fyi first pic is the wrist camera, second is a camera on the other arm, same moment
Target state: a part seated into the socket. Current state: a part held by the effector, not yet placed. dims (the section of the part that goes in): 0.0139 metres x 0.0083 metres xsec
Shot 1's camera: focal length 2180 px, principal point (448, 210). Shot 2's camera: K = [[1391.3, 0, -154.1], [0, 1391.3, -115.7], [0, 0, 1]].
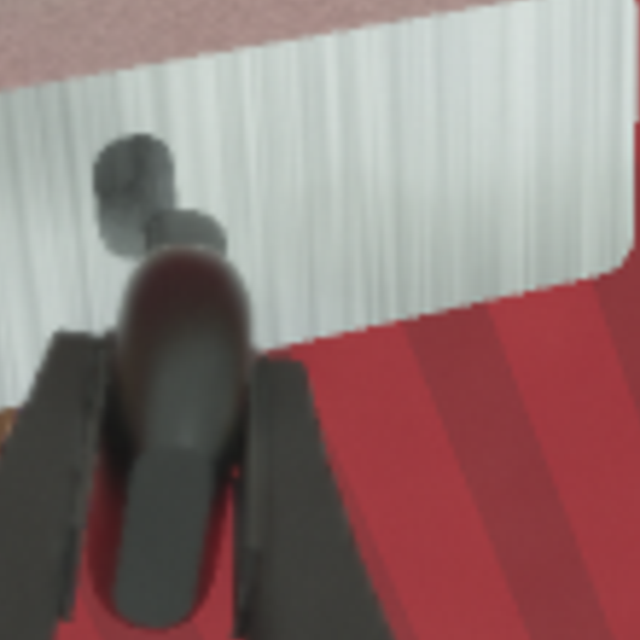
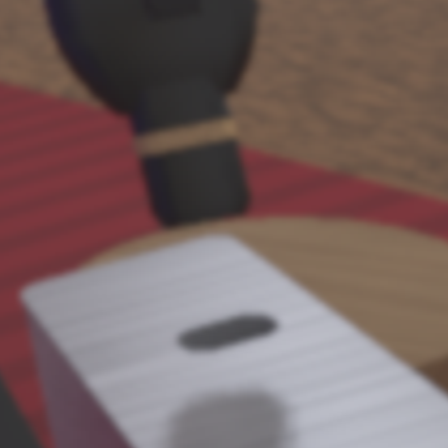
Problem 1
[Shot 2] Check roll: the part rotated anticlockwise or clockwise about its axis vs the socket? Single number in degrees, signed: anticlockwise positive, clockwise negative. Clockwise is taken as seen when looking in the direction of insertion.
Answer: -12

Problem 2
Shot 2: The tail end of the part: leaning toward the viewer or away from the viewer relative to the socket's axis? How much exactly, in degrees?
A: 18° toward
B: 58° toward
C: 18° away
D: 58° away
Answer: C

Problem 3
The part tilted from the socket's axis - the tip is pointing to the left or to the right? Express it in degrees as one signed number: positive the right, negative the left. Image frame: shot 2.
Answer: 2
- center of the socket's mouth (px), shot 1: (136, 197)
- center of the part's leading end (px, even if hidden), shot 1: (179, 264)
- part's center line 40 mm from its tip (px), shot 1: (166, 476)
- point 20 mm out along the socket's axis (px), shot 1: (191, 283)
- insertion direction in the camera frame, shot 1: [-0.38, -0.42, 0.82]
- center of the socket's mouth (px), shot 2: (227, 332)
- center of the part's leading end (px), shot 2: (205, 222)
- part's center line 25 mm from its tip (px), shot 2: (161, 43)
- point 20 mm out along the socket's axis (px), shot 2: (199, 194)
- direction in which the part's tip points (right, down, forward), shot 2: [0.19, 0.96, -0.22]
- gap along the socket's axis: 15.9 mm
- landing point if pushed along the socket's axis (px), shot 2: (228, 332)
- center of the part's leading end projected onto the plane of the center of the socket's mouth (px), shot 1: (136, 196)

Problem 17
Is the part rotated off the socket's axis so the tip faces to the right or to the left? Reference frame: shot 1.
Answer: right

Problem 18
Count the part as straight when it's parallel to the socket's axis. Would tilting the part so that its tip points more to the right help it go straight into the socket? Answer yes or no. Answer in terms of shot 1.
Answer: no
